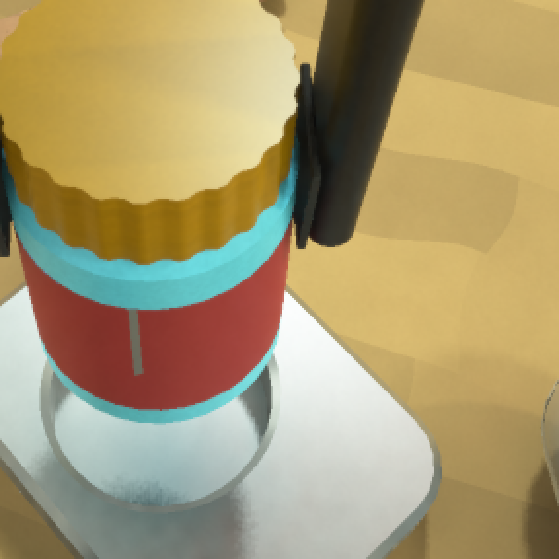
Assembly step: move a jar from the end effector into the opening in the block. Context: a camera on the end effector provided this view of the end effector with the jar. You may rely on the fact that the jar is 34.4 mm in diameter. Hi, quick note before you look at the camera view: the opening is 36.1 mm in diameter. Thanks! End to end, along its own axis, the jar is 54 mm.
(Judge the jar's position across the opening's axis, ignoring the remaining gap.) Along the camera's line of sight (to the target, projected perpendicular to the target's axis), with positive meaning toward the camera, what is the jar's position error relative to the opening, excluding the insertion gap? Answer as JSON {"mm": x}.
{"mm": -1.8}
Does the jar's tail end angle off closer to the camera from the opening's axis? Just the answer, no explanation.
no
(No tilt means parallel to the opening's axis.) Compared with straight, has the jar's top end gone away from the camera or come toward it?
Away
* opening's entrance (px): (161, 390)
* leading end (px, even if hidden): (160, 314)
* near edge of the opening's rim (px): (162, 503)
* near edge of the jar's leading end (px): (161, 415)
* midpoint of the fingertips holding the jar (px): (153, 197)
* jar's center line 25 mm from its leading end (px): (155, 221)
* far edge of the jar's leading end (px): (159, 224)
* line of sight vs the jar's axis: 28°
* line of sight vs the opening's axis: 19°
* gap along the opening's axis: 27.9 mm
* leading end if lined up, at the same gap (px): (160, 326)
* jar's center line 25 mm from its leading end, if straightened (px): (159, 239)
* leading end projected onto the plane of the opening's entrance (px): (161, 379)
